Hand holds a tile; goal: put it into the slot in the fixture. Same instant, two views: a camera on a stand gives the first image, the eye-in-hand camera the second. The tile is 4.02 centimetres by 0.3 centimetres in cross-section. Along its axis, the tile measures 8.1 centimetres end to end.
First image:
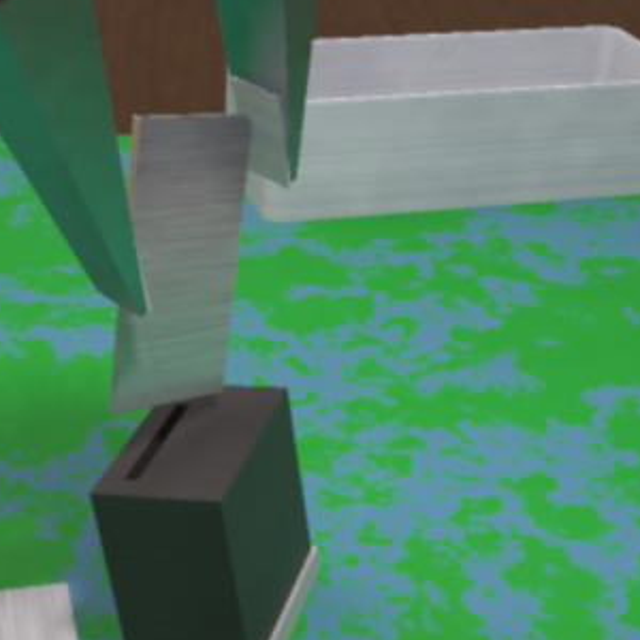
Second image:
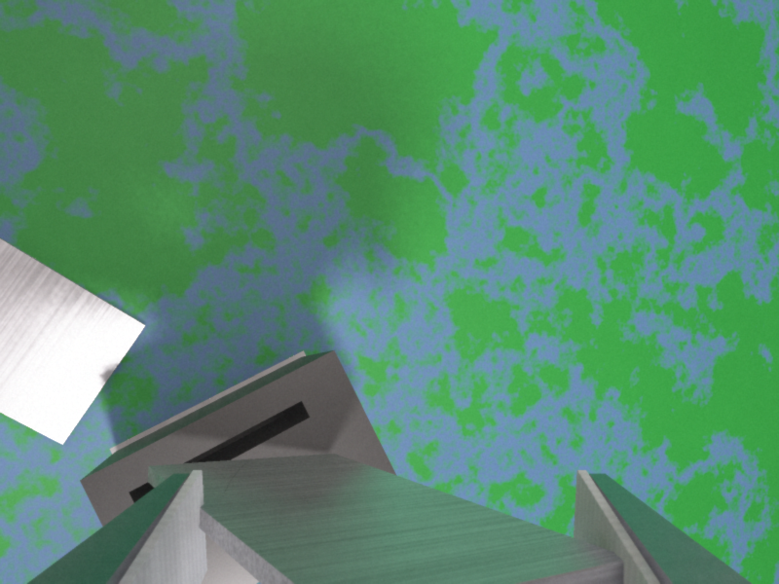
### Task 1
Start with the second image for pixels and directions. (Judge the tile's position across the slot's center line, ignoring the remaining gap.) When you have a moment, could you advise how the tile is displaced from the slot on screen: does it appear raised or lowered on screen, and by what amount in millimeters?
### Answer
Lowered, 1.6 mm
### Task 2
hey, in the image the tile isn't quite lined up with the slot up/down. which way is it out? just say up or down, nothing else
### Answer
down
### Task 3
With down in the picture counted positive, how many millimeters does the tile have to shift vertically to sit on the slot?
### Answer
-1.6 mm
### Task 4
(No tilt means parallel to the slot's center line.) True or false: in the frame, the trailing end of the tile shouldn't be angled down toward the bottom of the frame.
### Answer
True
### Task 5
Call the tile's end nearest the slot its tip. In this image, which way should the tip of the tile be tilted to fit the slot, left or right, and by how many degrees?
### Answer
Right, 16.6 degrees
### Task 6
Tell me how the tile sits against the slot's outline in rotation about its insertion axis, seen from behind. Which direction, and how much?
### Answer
Clockwise, 27.8 degrees
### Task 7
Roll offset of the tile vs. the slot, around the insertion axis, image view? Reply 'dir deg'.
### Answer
cw 27.8
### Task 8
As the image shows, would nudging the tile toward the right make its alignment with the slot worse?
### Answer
Yes
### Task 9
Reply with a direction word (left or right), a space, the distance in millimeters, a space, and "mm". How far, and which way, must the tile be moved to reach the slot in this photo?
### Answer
left 4.8 mm
